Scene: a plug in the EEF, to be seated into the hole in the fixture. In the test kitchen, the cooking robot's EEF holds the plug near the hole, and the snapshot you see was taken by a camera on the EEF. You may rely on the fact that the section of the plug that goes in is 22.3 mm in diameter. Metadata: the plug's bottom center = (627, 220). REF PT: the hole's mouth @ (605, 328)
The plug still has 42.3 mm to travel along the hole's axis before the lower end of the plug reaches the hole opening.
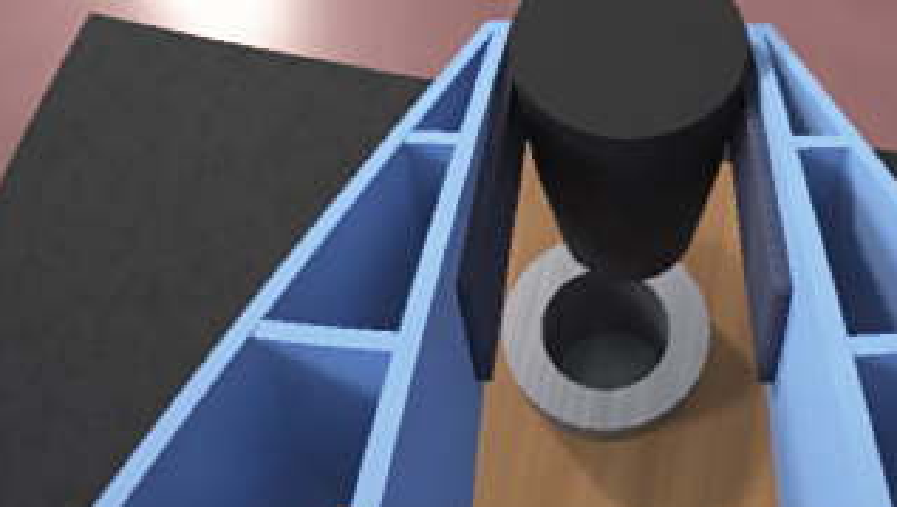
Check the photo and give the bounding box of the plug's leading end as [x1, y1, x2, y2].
[560, 163, 695, 282]
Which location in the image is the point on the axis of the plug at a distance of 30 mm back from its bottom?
(627, 93)
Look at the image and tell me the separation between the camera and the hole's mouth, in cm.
16.0 cm
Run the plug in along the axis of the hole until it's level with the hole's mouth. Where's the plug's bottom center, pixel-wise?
(628, 315)
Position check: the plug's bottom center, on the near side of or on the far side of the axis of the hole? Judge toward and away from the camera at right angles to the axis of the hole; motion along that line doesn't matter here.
Far side
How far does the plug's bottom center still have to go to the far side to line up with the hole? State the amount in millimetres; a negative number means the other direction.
-2
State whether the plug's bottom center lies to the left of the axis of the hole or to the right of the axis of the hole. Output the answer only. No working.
Right
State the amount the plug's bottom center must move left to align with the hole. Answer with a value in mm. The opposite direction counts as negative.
+4
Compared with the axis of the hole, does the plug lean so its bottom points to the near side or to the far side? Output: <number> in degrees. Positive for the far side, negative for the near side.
-3
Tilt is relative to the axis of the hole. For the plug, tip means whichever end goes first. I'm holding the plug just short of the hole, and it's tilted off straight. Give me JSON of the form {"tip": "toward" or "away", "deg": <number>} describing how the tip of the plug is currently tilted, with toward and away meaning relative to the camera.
{"tip": "toward", "deg": 3}
